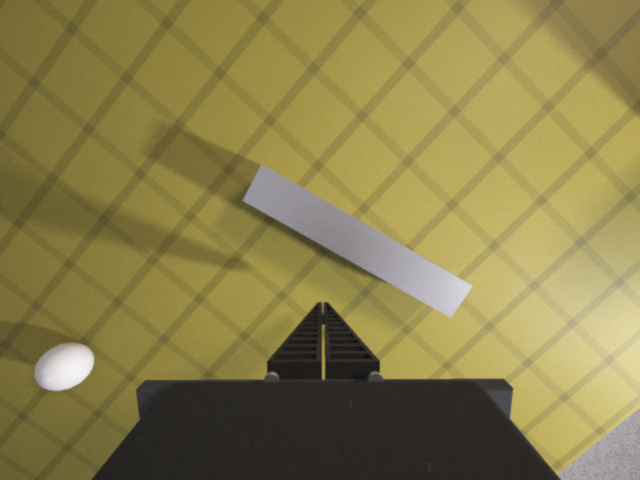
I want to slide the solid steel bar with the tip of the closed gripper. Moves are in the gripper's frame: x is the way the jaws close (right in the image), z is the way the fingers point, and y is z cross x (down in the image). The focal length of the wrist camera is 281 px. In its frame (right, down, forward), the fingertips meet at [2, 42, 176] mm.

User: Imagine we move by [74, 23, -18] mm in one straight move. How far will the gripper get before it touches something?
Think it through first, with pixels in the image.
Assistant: Path of the gripper's tip: [322, 306] to [451, 355]
Height above the table: 27 mm to 44 mm
Nothing is in the way.
Answer: All the way
